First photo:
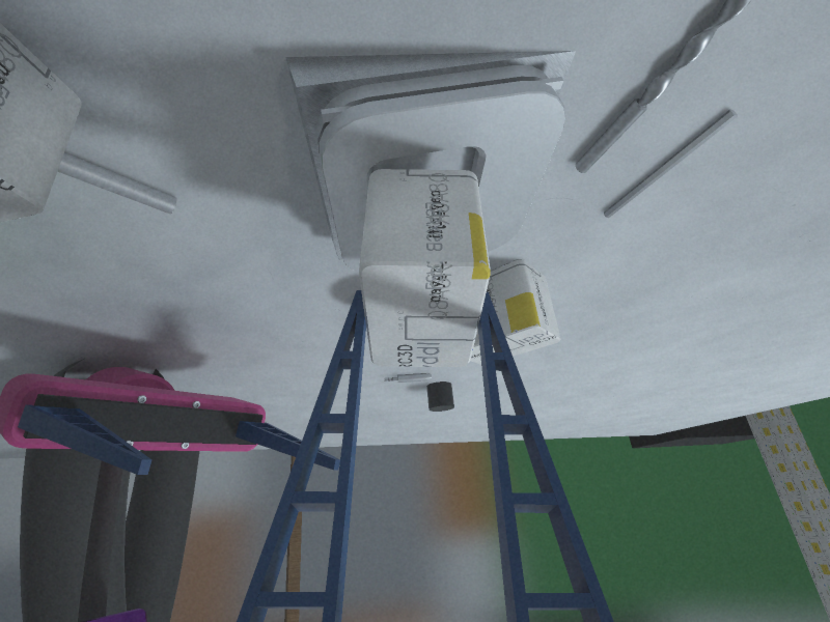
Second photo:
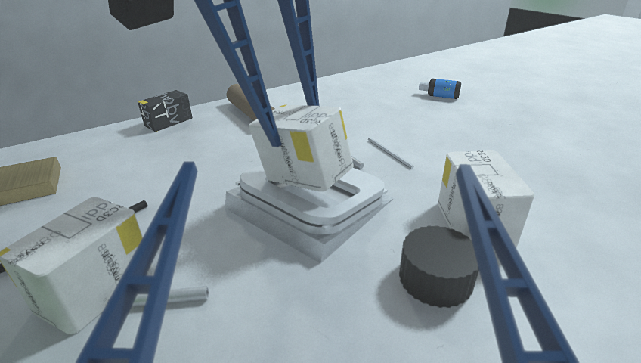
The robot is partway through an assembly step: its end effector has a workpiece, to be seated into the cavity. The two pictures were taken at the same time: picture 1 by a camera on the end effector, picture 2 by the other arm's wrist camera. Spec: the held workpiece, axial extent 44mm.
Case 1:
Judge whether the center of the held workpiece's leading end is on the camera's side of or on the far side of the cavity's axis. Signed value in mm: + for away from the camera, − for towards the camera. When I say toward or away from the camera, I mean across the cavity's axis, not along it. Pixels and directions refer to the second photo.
-2

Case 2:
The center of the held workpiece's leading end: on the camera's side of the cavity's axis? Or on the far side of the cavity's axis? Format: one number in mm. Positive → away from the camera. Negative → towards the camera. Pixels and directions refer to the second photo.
-2

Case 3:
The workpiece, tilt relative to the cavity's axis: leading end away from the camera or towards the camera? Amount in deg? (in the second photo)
4° away

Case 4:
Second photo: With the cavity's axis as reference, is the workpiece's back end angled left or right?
Left
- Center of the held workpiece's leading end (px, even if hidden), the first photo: (421, 232)
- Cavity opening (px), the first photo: (423, 212)
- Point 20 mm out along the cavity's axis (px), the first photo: (436, 254)
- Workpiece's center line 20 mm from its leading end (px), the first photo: (421, 270)
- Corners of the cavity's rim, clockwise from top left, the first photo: (371, 166), (483, 148), (460, 245), (379, 260)
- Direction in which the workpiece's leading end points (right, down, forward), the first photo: [0.00, -0.80, 0.60]
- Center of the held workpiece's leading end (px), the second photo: (309, 173)
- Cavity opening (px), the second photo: (312, 184)
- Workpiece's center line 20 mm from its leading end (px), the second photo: (302, 148)
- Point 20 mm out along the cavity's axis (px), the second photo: (314, 158)
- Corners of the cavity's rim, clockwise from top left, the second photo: (264, 178), (300, 164), (360, 189), (327, 208)
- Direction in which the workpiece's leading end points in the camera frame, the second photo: [0.23, 0.85, 0.48]
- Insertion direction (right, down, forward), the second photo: [-0.08, 0.90, 0.44]
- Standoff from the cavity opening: 10 mm
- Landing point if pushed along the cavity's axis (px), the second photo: (308, 185)
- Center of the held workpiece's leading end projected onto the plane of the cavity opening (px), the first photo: (415, 212)
